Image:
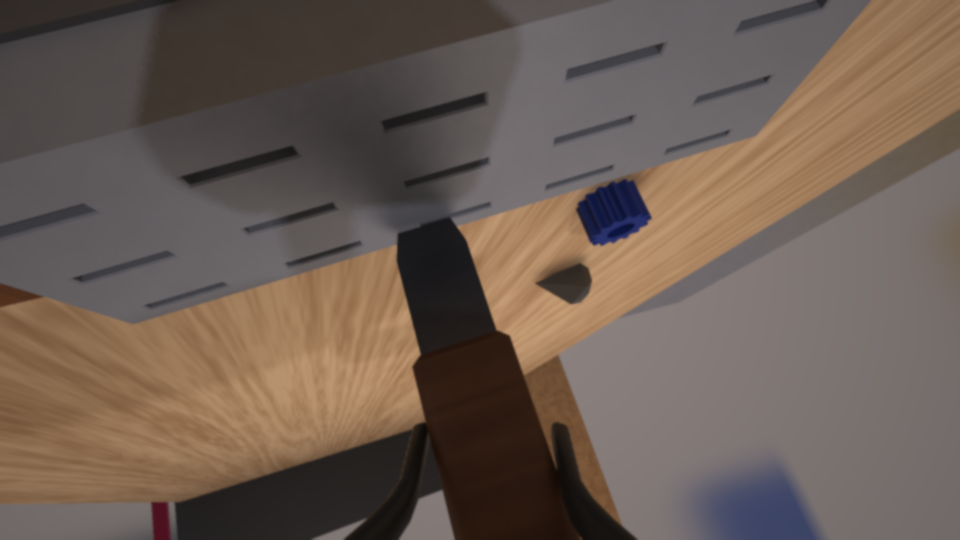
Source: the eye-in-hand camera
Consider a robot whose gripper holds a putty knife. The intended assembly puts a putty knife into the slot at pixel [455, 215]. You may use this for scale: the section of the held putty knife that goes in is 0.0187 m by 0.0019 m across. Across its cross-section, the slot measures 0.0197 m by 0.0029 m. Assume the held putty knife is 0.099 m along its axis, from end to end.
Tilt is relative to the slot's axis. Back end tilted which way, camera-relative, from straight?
Toward the camera.

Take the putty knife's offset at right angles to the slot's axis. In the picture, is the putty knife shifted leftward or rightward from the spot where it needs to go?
It's shifted leftward.

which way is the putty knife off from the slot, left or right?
left

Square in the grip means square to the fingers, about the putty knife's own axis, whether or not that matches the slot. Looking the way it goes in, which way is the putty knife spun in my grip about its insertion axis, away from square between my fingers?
Counterclockwise

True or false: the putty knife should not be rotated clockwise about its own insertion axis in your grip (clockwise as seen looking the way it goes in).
False

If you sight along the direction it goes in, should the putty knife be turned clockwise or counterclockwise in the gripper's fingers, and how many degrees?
Clockwise, 3 degrees
